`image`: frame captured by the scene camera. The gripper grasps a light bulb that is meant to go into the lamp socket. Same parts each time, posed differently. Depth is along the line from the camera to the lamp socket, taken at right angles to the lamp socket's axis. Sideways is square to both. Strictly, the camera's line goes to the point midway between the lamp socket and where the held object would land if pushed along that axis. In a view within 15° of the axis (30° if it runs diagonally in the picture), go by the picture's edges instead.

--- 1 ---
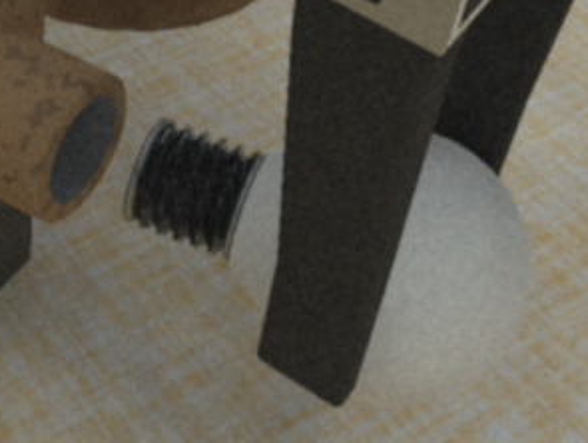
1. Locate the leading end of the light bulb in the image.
(143, 167)
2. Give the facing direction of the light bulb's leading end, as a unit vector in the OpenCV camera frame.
[-0.93, -0.31, 0.20]

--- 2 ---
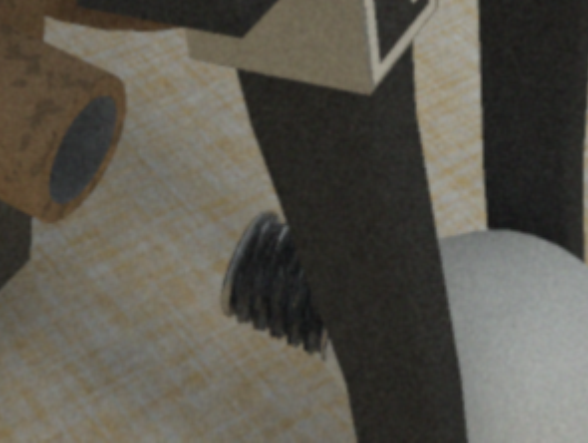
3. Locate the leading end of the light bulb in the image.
(244, 261)
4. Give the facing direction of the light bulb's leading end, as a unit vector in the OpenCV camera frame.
[-0.89, -0.31, 0.35]

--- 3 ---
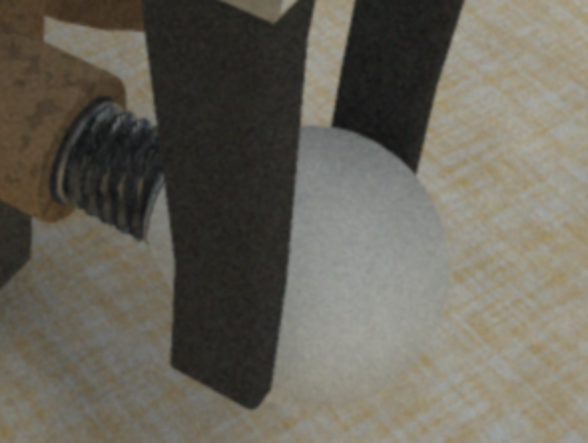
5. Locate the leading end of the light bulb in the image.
(84, 150)
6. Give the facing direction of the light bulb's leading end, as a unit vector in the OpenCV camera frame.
[-0.86, -0.34, 0.39]

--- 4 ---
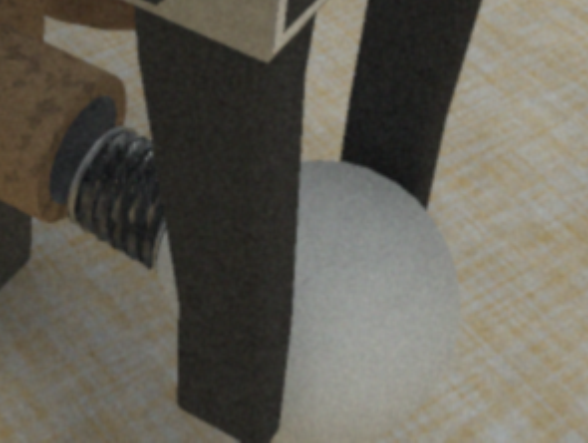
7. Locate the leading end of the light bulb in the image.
(98, 174)
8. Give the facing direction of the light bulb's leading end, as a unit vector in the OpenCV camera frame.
[-0.83, -0.36, 0.43]

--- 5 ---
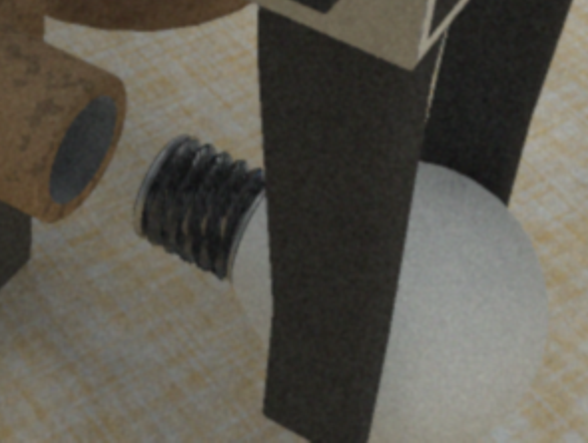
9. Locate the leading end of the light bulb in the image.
(162, 184)
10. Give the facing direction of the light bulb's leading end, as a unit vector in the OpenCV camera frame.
[-0.86, -0.34, 0.39]

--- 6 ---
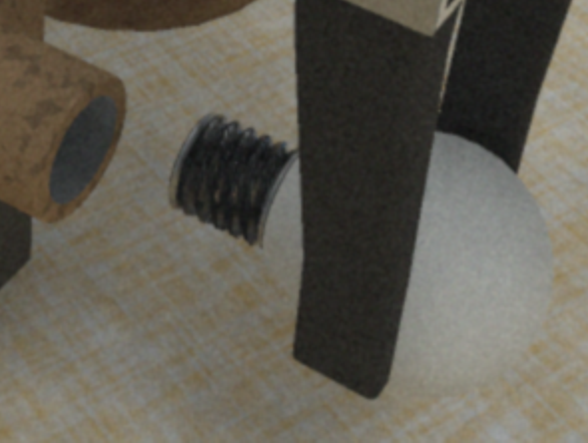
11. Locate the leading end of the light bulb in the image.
(193, 159)
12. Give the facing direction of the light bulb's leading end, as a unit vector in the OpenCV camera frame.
[-0.88, -0.32, 0.36]

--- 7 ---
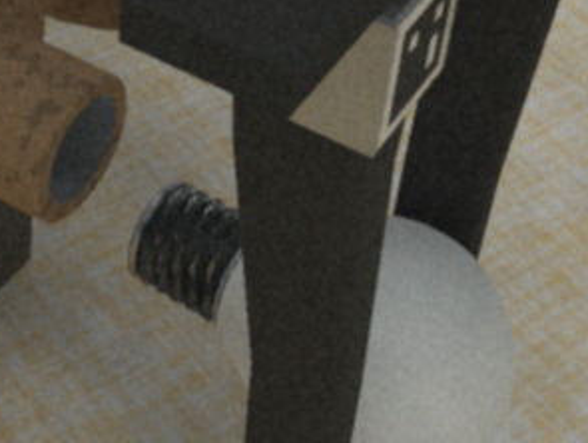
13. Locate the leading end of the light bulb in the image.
(157, 227)
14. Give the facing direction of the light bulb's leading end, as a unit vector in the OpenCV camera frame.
[-0.83, -0.36, 0.43]

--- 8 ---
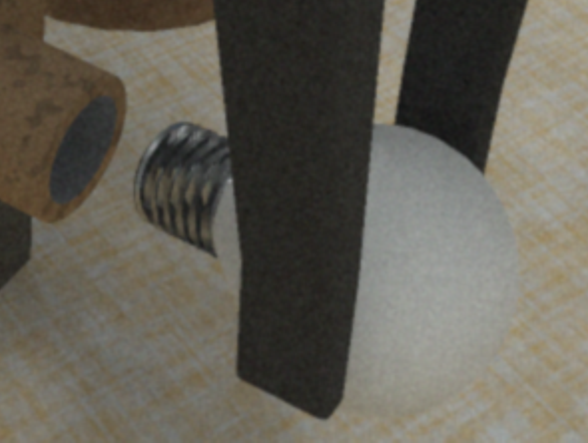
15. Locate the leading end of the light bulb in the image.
(169, 172)
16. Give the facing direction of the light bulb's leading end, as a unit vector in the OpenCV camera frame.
[-0.74, -0.20, 0.65]
